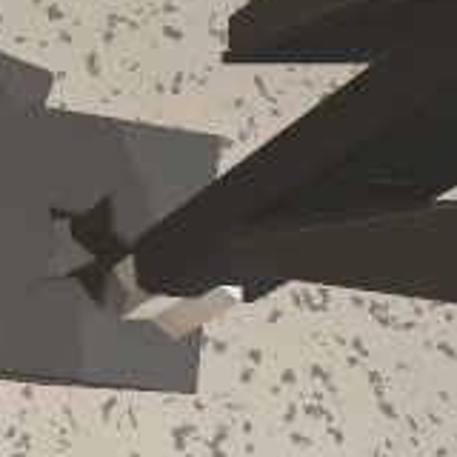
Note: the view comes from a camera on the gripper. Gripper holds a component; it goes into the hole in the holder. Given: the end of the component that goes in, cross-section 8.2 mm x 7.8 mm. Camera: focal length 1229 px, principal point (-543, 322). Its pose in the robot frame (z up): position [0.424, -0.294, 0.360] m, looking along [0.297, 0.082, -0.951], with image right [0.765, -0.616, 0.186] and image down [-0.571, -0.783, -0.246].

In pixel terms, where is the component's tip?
(153, 296)
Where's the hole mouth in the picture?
(90, 247)
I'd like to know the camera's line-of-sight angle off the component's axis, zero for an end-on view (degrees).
39
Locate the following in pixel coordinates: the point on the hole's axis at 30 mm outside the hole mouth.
(390, 215)
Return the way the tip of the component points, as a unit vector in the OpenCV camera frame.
[-0.06, 0.36, 0.93]
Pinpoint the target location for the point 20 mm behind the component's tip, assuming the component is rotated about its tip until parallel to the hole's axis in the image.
(350, 288)
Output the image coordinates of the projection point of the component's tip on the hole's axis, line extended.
(112, 244)
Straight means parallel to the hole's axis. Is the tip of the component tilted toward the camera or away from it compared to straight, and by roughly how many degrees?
Away from the camera, 5°
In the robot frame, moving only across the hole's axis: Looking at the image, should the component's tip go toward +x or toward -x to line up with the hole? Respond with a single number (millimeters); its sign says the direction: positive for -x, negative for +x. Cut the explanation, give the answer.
0.7
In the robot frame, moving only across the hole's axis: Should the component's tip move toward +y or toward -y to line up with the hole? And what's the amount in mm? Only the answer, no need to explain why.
6.1 mm +y
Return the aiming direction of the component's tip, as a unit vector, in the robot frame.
[0.03, -0.17, -0.98]
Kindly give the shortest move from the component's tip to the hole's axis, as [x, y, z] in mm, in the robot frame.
[-0.7, 6.1, 1.0]
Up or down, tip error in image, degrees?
Down 21°
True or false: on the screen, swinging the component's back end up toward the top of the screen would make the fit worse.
True
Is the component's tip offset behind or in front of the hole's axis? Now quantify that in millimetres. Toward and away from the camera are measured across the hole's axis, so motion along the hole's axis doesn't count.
3.8 mm behind
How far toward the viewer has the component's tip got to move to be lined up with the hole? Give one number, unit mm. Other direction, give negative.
3.8
